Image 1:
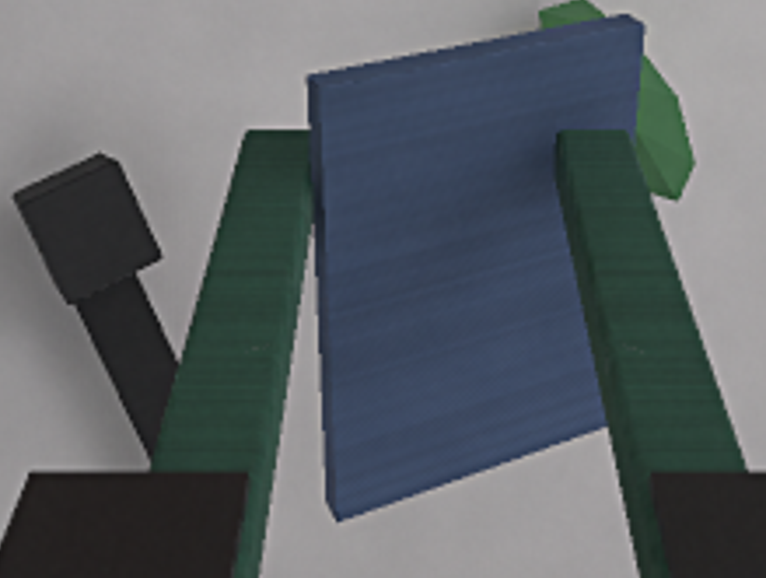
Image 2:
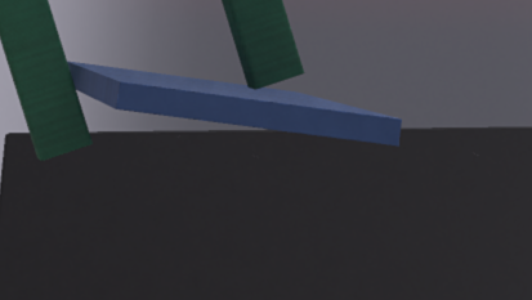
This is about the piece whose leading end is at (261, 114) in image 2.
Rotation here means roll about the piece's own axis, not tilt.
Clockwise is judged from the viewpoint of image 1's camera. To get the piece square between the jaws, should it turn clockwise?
yes
